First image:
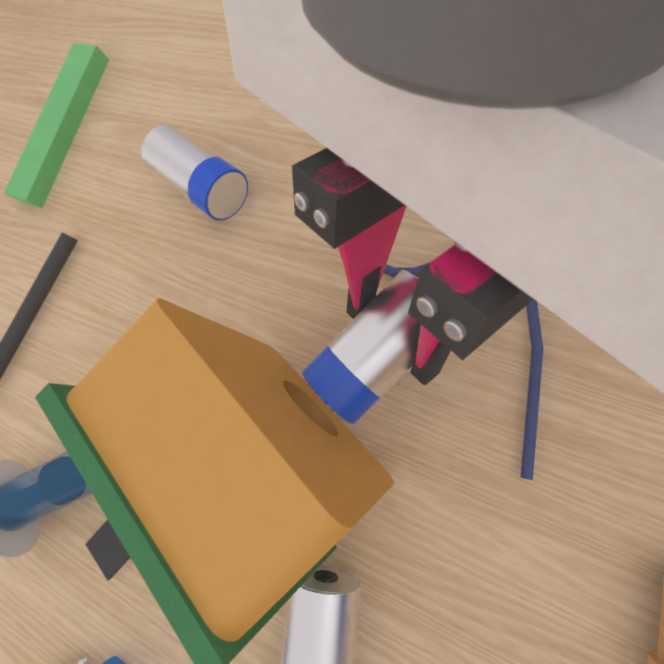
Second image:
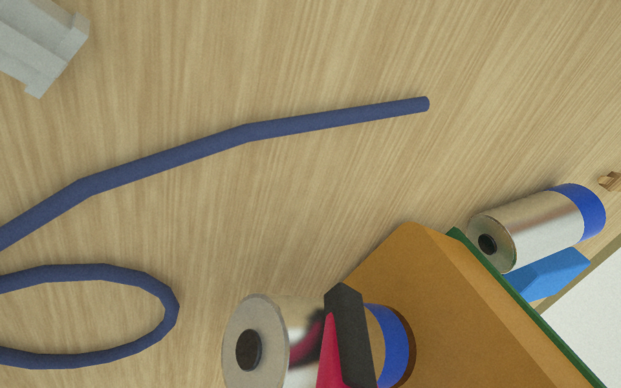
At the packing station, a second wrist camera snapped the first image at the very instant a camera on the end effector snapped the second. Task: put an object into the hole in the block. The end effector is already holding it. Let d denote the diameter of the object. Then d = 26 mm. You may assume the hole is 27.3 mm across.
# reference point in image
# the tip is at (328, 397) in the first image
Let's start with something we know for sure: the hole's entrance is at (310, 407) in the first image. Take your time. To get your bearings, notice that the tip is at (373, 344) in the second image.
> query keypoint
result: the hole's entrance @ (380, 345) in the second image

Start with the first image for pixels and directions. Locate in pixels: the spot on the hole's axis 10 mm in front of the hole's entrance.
(330, 387)
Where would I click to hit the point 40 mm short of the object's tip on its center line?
(408, 316)
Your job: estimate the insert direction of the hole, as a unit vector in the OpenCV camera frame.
[-0.70, 0.72, 0.06]
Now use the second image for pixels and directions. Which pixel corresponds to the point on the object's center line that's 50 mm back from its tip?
(250, 349)
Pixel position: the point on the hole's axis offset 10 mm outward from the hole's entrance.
(363, 346)
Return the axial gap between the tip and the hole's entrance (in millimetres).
7.1 mm
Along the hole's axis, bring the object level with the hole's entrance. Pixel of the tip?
(385, 344)
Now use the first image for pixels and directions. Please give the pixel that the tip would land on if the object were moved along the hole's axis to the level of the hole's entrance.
(313, 411)
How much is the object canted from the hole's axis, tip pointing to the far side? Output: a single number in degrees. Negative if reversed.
0.0
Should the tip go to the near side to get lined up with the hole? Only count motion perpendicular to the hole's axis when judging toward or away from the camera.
no
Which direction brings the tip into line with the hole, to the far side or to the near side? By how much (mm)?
far side, 1.3 mm
